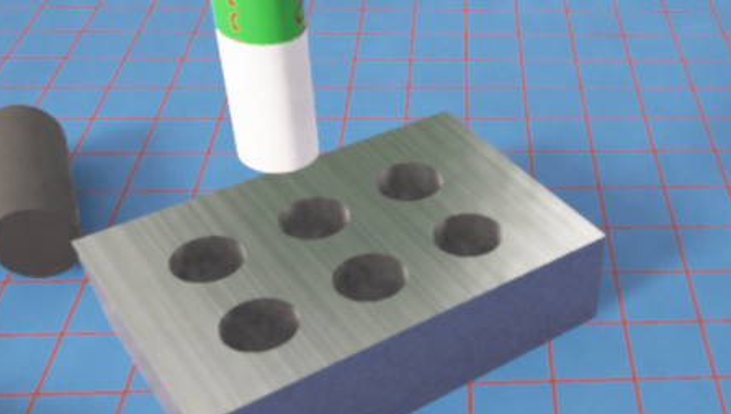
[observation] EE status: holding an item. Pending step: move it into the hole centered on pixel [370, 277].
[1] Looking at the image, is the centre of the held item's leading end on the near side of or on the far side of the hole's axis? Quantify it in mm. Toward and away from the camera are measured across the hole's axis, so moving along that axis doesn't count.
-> 7.6 mm to the near side
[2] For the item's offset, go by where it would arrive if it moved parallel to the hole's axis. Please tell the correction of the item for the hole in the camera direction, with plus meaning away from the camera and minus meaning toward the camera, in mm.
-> +7.6 mm
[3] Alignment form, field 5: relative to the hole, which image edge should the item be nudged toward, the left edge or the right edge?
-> Right edge
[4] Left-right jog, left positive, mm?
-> -9.9 mm
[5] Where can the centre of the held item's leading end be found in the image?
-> (279, 153)
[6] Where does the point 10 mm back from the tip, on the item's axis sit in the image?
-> (269, 84)
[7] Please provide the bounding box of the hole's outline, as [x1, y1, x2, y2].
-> [332, 253, 407, 302]
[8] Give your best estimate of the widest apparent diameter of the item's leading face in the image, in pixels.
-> 76
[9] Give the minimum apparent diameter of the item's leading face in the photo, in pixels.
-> 40
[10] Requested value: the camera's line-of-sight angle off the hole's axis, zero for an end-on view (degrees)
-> 50
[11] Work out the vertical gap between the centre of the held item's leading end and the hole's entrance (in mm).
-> 30.3
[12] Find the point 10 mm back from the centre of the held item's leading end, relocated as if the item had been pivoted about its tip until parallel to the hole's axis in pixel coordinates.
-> (264, 84)
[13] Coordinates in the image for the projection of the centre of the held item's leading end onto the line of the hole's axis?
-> (345, 116)
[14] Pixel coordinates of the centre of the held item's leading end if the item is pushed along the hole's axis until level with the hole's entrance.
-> (315, 315)
